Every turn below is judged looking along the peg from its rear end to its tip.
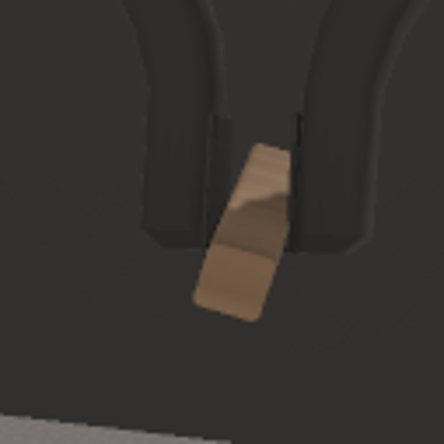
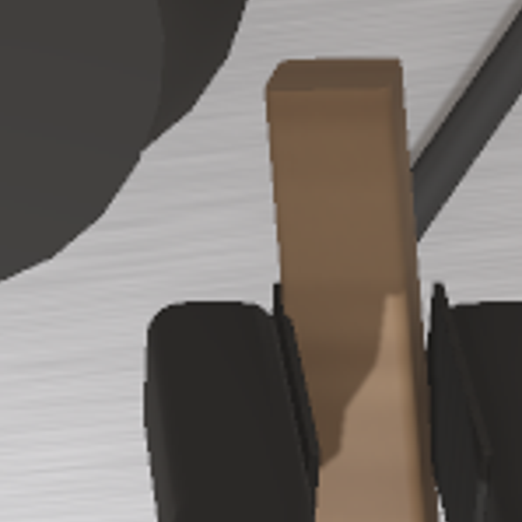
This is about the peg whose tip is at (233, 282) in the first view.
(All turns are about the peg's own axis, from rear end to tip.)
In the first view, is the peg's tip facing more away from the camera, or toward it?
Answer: Toward
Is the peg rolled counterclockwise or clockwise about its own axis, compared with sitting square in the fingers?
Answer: Counterclockwise
